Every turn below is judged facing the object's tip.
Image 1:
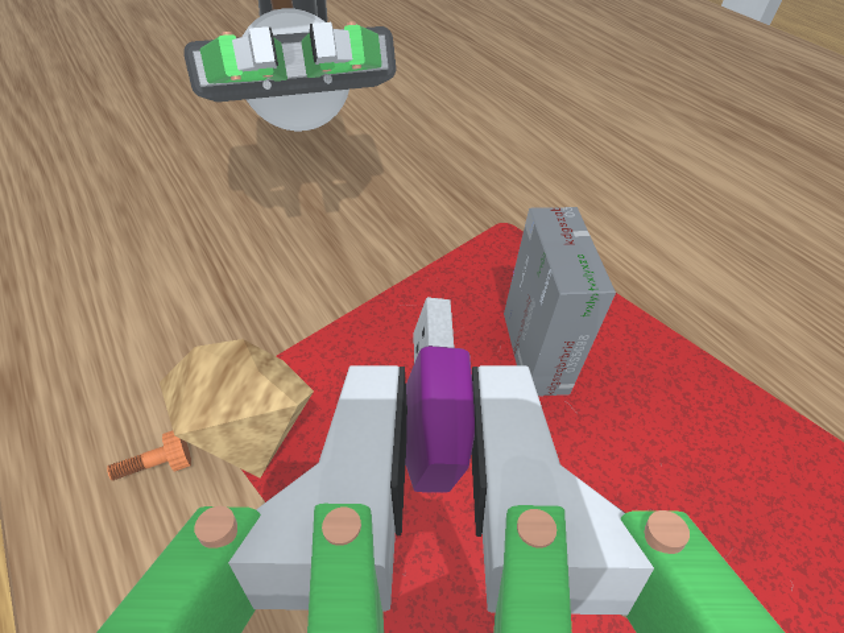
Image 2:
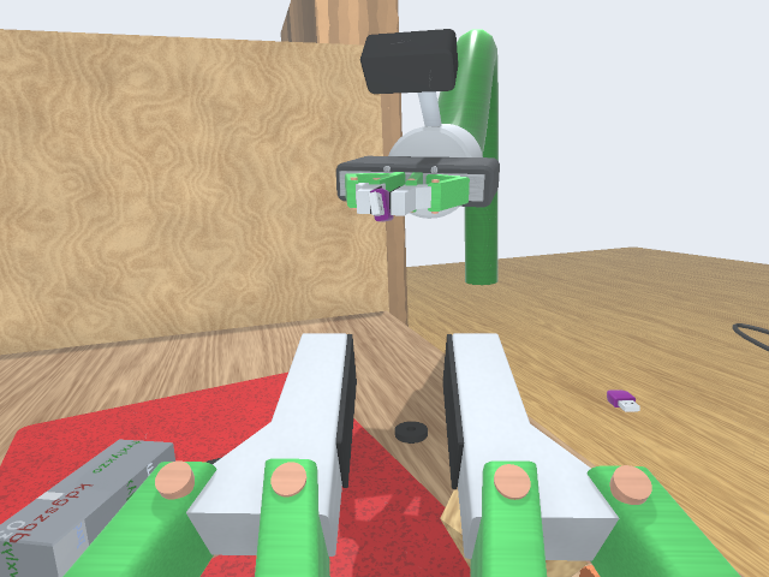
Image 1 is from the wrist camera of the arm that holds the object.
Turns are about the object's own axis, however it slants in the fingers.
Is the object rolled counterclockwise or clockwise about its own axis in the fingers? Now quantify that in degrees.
14 degrees counterclockwise

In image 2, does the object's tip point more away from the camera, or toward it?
toward
